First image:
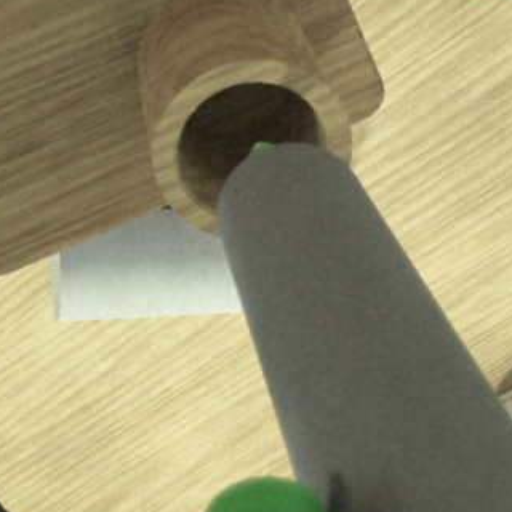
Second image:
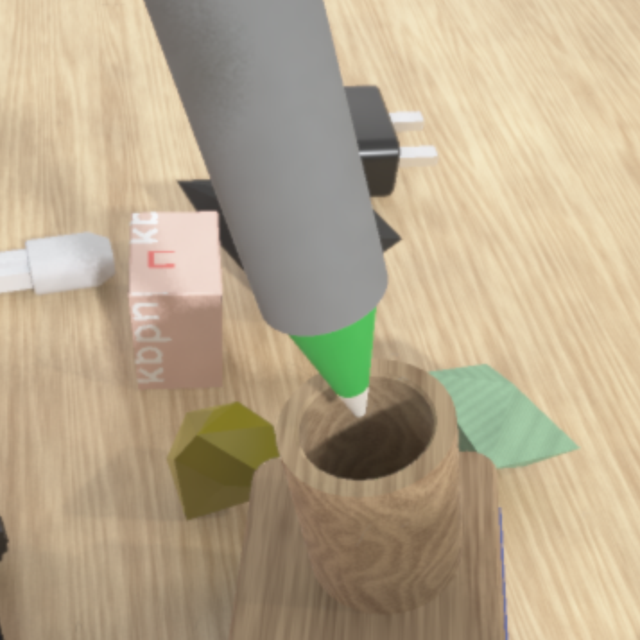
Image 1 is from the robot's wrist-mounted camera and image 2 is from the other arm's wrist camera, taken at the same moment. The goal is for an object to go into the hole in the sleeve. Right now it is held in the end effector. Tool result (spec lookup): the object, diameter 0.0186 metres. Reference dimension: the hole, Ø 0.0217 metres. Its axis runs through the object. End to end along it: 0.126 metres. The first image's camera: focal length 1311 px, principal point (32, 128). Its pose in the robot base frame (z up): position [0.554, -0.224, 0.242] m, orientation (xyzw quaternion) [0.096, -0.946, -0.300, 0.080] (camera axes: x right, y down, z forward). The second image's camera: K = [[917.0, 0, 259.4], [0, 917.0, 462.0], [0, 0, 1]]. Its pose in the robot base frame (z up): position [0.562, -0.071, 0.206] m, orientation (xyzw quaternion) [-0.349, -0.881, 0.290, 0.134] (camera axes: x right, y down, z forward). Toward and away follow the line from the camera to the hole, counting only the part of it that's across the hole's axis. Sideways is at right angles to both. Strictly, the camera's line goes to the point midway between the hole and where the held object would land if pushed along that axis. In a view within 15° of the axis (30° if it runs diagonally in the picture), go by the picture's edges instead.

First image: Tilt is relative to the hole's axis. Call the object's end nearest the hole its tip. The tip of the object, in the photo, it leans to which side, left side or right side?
left
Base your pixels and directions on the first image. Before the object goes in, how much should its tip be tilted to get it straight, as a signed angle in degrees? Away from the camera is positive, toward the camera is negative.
-6°
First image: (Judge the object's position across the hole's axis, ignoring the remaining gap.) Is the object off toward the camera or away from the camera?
toward the camera
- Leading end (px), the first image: (260, 148)
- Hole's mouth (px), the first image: (252, 152)
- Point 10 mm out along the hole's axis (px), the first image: (262, 183)
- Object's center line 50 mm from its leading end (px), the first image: (329, 297)
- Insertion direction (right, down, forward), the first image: [0.01, -0.40, 0.91]
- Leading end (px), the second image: (359, 412)
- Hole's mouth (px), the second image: (364, 423)
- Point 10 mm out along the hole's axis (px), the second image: (357, 381)
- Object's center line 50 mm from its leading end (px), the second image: (274, 132)
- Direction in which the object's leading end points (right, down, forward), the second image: [0.28, 0.64, 0.71]
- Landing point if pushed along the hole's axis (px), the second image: (360, 417)
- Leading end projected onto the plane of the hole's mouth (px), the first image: (259, 144)
